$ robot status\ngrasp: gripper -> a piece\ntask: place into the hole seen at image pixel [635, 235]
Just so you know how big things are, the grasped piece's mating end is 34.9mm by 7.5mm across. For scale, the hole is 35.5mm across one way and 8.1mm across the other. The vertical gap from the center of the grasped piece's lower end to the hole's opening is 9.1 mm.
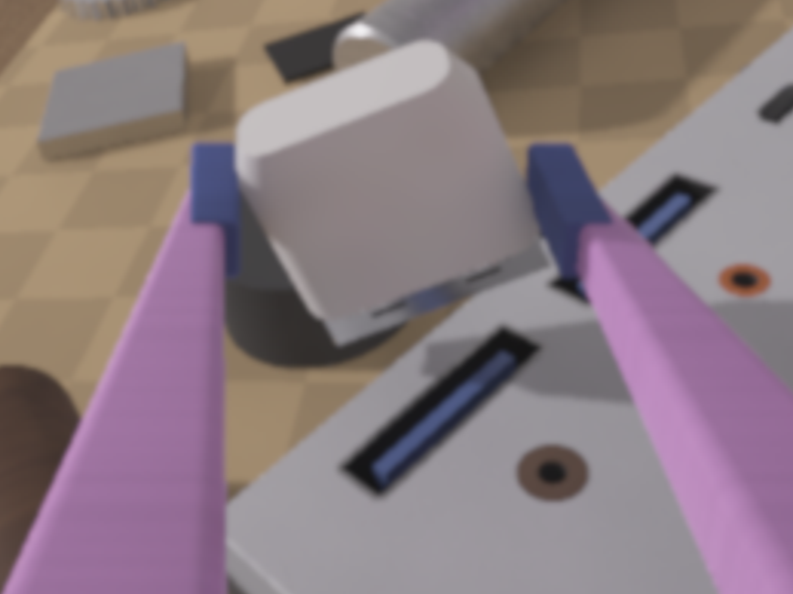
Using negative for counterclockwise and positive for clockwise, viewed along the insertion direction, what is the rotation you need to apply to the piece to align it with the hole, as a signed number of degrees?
-37°
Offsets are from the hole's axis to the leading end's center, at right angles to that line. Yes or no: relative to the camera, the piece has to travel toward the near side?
No
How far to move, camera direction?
18.5 mm away from the camera.
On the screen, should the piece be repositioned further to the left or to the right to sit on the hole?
It should be repositioned further to the right.
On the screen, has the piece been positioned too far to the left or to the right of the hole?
It has been positioned too far to the left.
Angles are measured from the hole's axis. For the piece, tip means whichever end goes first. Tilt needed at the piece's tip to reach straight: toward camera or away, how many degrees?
Toward, 9°
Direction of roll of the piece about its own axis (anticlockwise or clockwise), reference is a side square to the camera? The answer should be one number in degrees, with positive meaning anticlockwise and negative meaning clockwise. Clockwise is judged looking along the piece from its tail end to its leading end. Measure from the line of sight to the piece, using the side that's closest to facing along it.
-9
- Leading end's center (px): (438, 289)
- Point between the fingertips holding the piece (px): (381, 168)
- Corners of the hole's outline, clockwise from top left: (548, 285), (675, 174), (717, 188), (590, 305)
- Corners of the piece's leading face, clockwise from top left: (331, 309), (538, 232), (552, 267), (337, 346)
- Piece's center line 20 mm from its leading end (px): (392, 198)
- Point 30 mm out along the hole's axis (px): (608, 79)
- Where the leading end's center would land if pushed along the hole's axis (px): (449, 336)
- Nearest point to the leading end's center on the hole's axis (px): (627, 189)
